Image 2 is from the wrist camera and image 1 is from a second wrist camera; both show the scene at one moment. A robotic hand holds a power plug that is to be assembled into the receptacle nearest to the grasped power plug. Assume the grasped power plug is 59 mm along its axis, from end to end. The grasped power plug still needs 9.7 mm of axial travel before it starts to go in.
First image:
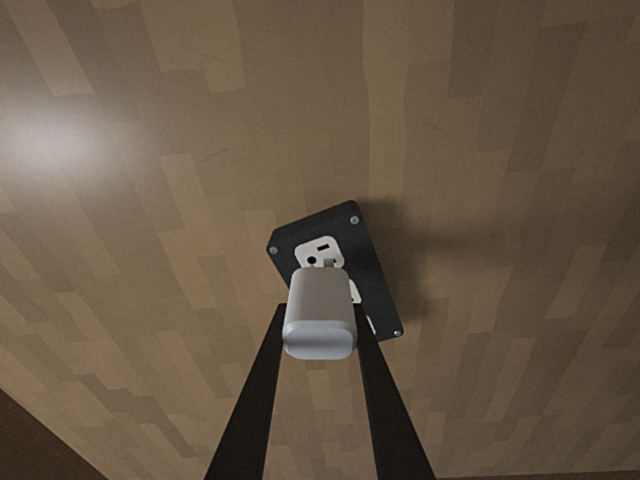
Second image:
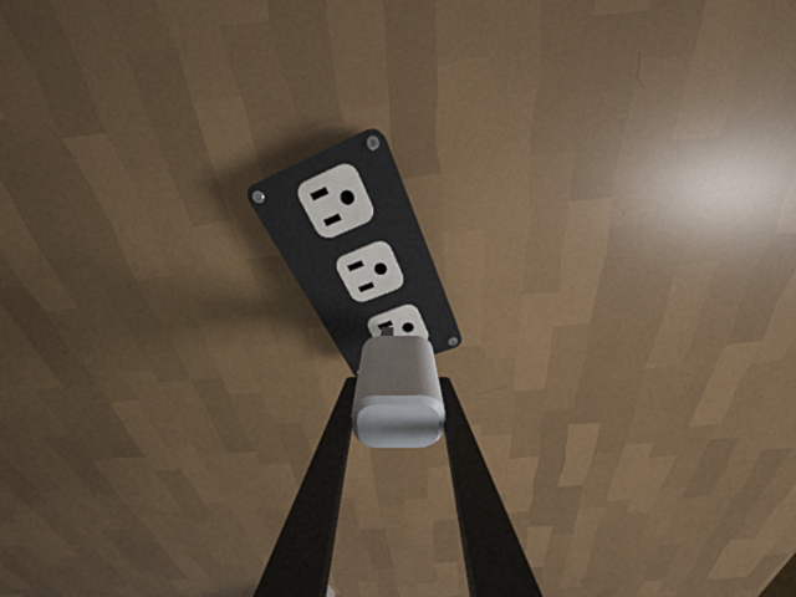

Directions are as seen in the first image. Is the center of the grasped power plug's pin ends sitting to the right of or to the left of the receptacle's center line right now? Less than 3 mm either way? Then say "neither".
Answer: neither

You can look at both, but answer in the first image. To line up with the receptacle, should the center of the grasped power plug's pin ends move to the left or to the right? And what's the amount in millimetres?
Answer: Left, 0.5 mm

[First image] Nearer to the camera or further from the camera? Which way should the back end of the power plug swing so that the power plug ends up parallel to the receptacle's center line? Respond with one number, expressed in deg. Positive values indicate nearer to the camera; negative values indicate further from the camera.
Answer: 1

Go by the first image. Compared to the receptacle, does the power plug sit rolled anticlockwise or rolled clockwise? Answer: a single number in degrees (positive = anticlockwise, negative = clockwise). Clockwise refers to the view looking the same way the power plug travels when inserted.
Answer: -23
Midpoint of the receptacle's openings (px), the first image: (319, 257)
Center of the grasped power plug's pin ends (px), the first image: (320, 267)
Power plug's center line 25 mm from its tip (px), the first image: (320, 293)
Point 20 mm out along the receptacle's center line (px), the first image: (319, 274)
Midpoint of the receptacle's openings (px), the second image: (398, 331)
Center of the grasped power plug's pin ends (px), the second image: (397, 338)
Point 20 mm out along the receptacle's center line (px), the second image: (398, 352)
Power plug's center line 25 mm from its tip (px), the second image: (397, 368)
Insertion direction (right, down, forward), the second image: [0.00, -0.43, 0.90]
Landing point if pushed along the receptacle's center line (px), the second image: (397, 329)
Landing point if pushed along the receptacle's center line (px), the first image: (320, 259)

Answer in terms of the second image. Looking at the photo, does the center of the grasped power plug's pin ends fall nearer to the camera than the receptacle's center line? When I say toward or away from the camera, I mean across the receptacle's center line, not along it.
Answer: Yes

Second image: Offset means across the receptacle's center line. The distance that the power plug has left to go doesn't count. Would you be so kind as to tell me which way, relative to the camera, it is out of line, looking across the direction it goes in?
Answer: Toward the camera
